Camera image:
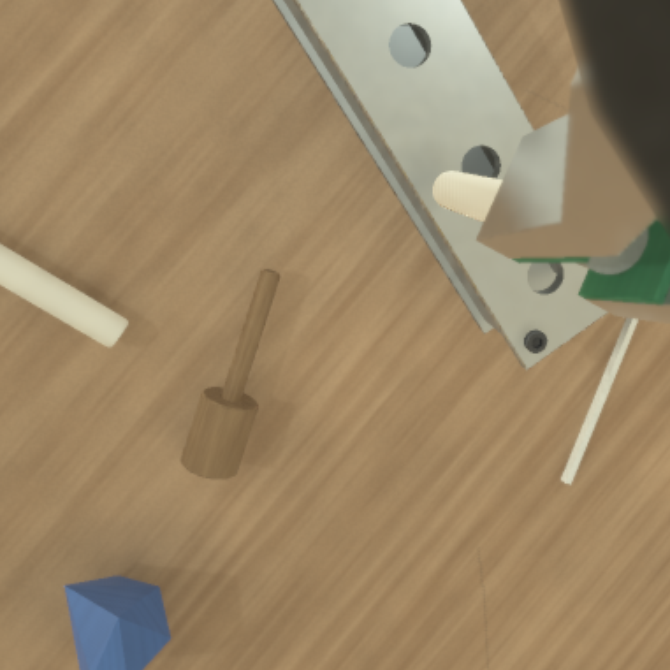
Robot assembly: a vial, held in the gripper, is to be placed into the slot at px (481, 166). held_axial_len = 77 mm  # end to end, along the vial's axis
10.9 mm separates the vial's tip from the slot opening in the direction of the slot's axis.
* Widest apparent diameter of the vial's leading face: 34 px
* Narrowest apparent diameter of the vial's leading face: 33 px
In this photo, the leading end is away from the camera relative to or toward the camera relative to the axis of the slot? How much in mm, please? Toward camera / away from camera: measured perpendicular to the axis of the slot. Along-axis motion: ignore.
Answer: 8.8 mm toward
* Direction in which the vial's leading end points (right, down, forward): [-0.25, -0.15, 0.95]
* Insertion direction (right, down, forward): [-0.26, -0.18, 0.95]
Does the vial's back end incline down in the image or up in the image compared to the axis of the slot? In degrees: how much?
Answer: 1.3 degrees up
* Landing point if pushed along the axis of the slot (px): x=437, y=185
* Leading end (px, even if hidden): x=450, y=189
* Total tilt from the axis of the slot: 1.4 degrees
